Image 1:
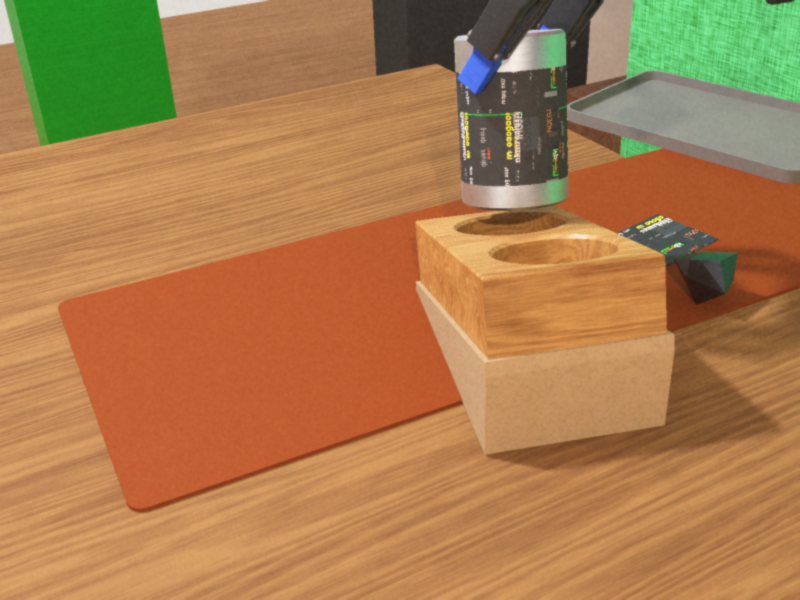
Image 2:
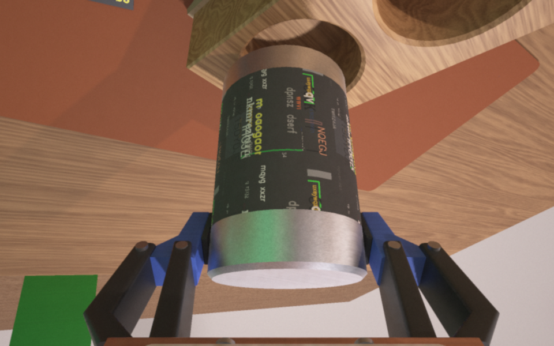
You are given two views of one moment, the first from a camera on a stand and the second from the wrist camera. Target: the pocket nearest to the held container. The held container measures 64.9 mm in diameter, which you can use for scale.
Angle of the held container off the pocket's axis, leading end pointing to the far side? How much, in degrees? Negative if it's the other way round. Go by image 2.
1.9
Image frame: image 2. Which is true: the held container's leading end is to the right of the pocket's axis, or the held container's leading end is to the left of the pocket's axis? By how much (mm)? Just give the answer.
Left, 9.2 mm
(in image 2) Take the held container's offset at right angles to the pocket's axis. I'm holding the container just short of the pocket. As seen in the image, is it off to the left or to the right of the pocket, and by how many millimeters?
To the left, 9.2 mm
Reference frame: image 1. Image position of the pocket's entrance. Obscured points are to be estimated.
(510, 223)
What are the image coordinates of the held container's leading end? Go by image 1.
(515, 200)
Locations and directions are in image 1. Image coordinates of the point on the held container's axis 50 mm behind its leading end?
(512, 118)
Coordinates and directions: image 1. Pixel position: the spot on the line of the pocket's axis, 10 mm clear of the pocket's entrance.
(509, 206)
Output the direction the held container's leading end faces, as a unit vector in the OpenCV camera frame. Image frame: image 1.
[0.07, 0.96, 0.29]
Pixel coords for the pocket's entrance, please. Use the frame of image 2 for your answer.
(300, 71)
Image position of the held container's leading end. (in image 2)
(283, 89)
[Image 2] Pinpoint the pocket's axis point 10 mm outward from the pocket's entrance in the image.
(300, 85)
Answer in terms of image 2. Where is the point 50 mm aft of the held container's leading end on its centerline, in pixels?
(285, 172)
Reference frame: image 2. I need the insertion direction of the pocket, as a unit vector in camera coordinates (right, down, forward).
[0.01, -0.92, 0.39]
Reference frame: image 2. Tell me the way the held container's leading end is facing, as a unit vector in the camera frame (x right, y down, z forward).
[0.00, -0.91, 0.42]
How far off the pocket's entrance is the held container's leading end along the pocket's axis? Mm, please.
12.2 mm
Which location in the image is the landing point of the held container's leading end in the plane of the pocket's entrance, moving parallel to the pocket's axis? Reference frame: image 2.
(283, 71)
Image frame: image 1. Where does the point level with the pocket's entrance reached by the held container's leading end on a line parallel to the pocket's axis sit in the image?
(516, 220)
